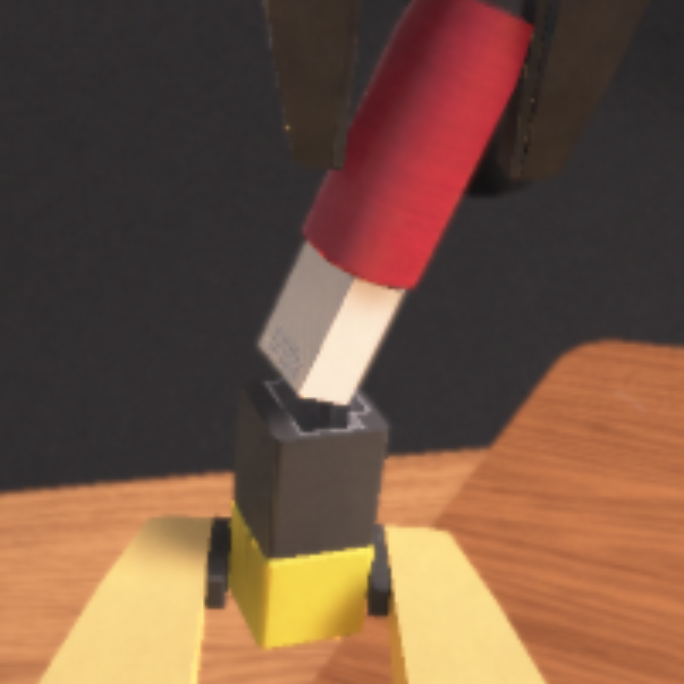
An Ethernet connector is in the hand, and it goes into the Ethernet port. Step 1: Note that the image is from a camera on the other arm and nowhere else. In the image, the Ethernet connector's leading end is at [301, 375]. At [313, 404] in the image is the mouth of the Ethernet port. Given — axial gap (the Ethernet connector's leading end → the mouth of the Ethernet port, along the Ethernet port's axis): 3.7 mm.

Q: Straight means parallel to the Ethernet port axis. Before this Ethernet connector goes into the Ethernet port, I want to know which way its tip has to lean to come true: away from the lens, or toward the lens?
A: Away from the lens
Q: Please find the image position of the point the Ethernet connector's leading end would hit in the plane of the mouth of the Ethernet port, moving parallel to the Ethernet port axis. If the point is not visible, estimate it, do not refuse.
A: [298, 404]
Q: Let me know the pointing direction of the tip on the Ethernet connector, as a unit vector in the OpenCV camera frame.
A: [-0.40, 0.85, 0.35]
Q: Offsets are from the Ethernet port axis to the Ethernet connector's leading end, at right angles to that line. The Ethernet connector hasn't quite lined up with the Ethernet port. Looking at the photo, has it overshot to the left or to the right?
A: It has overshot to the left.
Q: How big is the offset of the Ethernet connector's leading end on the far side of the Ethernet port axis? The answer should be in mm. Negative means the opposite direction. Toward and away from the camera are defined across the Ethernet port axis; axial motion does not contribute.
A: -0.3
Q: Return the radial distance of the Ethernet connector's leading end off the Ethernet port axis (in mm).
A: 1.7
